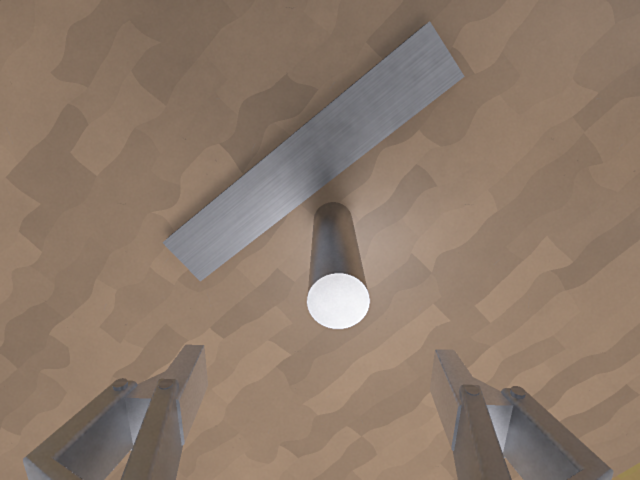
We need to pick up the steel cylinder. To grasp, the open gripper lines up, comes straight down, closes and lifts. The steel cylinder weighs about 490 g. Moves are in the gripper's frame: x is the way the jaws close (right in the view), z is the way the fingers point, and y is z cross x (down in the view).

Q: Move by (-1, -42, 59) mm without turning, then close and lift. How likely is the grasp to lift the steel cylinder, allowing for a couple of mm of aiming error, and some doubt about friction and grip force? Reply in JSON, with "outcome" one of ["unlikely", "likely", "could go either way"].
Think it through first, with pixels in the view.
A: Open fingertips: (229, 221) and (410, 224)
Their height above the table: 74 mm
Way in: clear.
The fingers overlap it by 40 mm from their tips.
They only catch its edge, so the first finger pushes it aside.
Answer: {"outcome": "unlikely"}

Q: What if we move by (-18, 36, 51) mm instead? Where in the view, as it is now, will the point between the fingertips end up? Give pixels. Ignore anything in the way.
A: (286, 364)

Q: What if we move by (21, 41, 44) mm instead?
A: (358, 380)

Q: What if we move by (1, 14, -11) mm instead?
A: (319, 415)

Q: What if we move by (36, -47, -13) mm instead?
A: (429, 276)
